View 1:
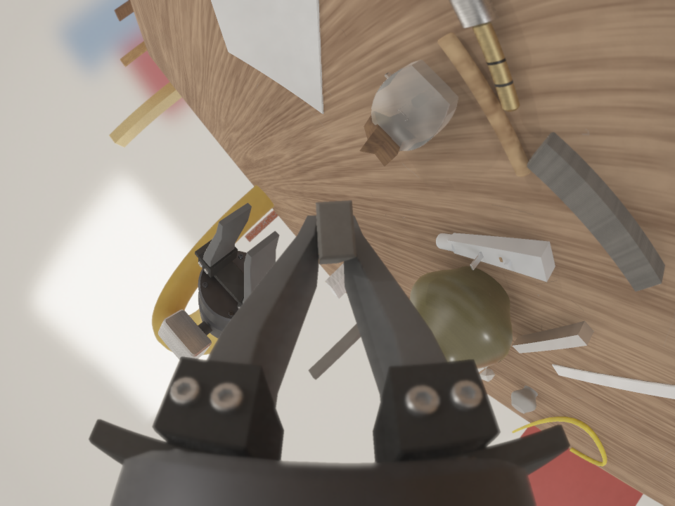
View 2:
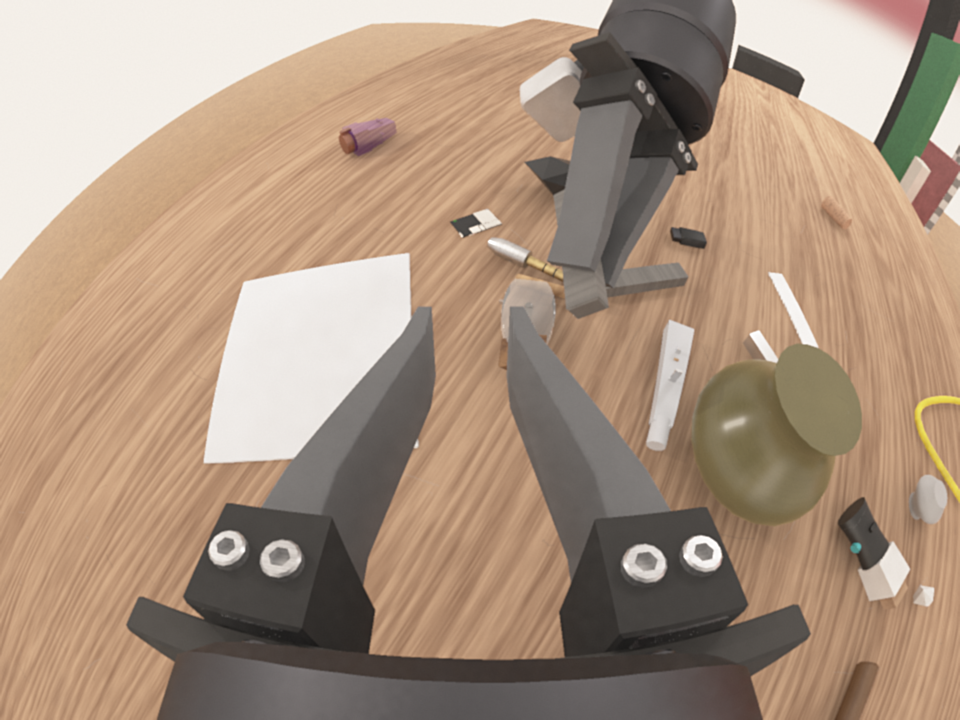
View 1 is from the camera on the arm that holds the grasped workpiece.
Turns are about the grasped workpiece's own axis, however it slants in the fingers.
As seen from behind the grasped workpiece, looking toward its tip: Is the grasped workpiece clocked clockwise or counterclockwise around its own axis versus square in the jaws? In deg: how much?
Counterclockwise, 4.2°
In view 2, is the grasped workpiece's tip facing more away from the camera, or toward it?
Toward
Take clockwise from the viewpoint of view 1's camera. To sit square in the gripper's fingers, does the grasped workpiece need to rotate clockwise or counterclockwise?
Clockwise
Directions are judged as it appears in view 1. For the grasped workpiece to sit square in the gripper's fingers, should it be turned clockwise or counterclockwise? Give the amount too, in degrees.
Clockwise, 4.2°
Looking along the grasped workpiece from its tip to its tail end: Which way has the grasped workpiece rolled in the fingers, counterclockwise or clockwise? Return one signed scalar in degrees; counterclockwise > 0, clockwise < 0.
-4.2
